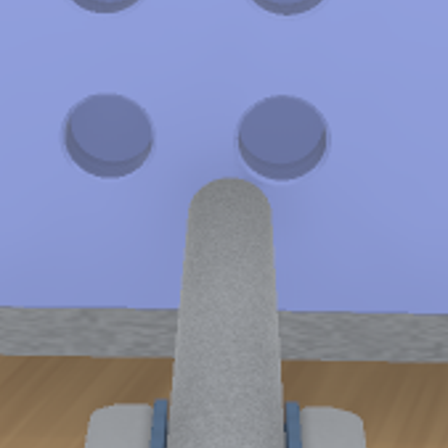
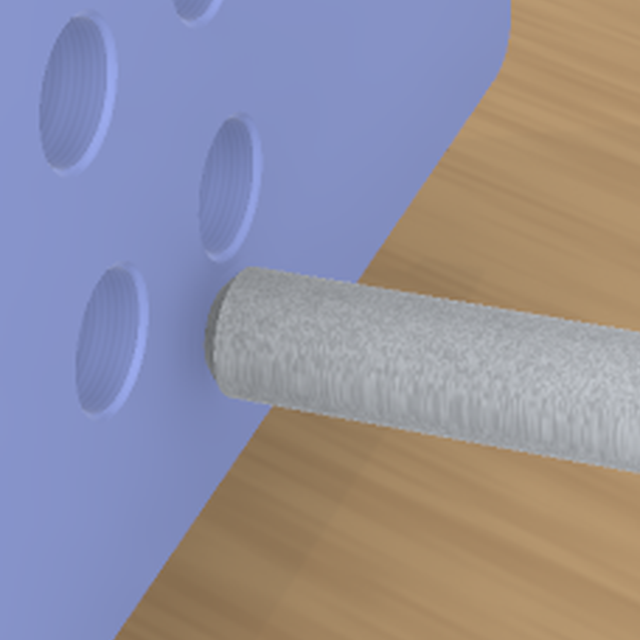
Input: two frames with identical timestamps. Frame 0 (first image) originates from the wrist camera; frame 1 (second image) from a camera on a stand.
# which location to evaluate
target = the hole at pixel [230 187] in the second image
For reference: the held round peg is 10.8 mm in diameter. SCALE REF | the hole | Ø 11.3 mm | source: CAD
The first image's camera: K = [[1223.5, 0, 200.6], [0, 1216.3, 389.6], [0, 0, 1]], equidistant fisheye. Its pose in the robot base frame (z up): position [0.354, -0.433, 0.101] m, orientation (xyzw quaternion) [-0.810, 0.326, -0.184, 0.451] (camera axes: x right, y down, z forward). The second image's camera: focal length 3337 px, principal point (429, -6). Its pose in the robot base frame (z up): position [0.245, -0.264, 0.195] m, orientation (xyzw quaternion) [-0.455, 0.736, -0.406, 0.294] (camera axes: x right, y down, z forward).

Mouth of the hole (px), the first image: (282, 141)
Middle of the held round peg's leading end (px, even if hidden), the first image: (229, 211)
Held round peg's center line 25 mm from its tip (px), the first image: (228, 299)
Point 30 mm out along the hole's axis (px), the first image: (291, 238)
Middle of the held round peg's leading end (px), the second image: (223, 328)
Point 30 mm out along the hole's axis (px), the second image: (578, 243)
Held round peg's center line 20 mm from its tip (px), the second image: (453, 369)
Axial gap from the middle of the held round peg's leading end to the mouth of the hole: 1.3 mm
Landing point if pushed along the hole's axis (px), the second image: (209, 325)
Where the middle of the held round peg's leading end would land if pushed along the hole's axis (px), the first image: (230, 207)
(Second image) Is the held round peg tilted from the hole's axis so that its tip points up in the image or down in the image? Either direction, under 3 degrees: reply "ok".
ok
